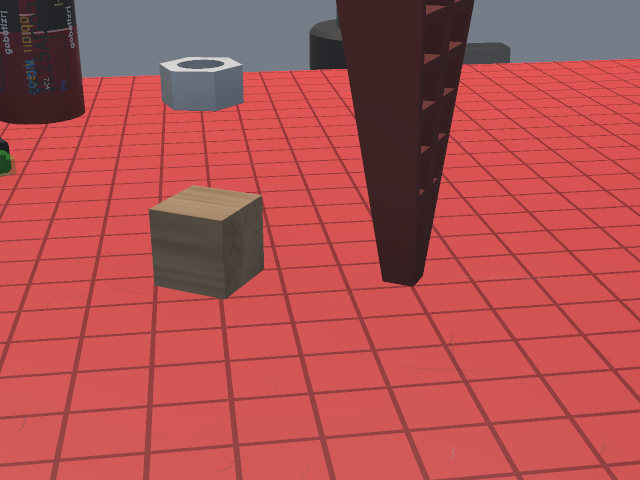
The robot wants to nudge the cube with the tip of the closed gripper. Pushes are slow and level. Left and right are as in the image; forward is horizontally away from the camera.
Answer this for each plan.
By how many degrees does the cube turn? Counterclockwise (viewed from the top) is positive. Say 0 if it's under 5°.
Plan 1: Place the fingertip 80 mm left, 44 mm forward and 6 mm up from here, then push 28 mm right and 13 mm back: -34
